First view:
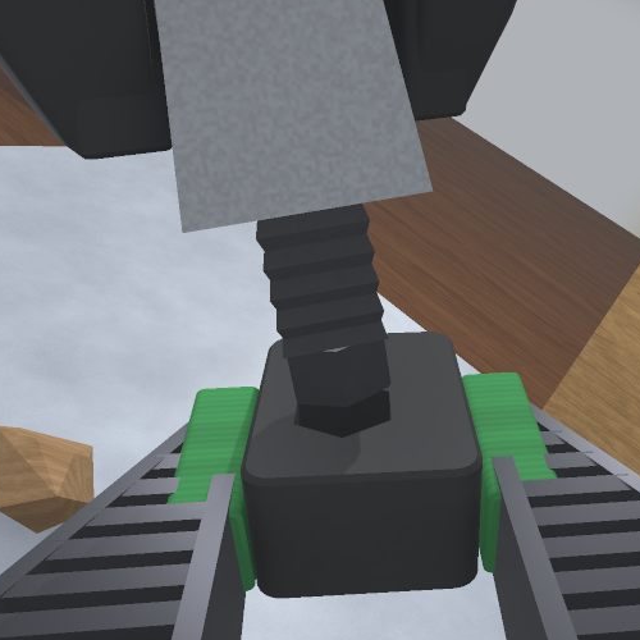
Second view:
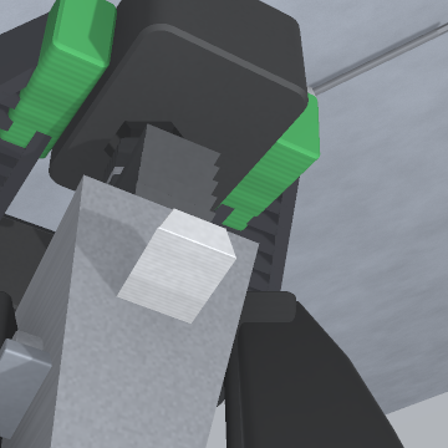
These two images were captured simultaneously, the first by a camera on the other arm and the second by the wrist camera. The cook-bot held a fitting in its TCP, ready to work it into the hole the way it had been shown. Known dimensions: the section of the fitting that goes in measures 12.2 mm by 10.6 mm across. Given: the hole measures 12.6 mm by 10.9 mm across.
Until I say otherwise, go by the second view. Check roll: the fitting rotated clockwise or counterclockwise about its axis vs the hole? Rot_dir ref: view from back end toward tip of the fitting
counterclockwise
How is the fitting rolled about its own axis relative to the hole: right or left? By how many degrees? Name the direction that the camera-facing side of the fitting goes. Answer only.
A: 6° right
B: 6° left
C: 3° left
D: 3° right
B
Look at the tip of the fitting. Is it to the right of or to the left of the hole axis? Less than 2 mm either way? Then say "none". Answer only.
none
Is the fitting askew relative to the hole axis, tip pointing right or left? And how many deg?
4° right
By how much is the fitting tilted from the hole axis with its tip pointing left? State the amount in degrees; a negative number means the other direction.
-4
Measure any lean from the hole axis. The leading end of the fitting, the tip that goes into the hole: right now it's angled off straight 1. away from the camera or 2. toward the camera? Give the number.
1
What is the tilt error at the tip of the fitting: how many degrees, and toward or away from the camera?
6° away from the camera
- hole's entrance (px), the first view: (343,407)
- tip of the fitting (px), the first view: (342,384)
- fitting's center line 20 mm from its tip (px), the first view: (309,212)
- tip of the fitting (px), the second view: (148,166)
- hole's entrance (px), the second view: (148,150)
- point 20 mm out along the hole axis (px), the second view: (143,260)
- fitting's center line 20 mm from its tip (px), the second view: (131,267)
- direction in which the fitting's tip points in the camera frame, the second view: [0.08, -0.65, 0.76]
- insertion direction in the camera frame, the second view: [0.01, -0.74, 0.68]
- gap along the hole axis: 3 mm
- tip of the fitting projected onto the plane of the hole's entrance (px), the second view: (149,150)
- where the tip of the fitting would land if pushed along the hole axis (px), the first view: (344,407)
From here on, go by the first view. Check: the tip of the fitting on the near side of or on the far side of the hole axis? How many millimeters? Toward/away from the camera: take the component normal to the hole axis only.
0 mm
